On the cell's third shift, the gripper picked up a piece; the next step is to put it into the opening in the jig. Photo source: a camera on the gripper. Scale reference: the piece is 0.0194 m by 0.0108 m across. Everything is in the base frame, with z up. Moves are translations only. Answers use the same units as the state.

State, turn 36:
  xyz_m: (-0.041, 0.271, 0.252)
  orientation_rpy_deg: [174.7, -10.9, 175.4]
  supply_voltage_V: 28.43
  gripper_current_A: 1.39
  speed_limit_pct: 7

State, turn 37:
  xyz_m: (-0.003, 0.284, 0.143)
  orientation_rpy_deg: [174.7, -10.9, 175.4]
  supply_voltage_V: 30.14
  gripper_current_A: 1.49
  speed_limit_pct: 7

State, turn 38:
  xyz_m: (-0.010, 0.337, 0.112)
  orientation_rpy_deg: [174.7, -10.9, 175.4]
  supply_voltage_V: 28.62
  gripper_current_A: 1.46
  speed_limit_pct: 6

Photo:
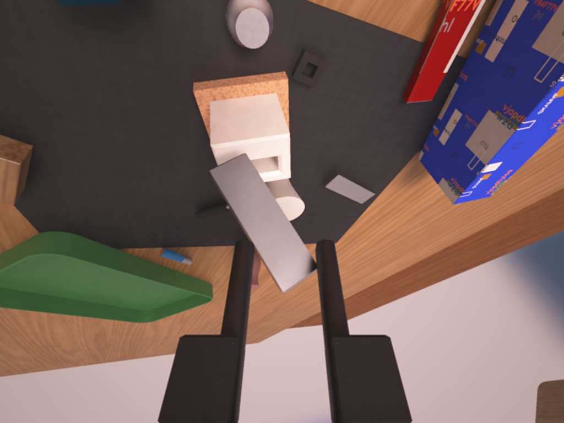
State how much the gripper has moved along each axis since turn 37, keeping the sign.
(-0.007, 0.053, -0.031)
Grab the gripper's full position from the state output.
(-0.010, 0.337, 0.112)
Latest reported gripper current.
1.46 A
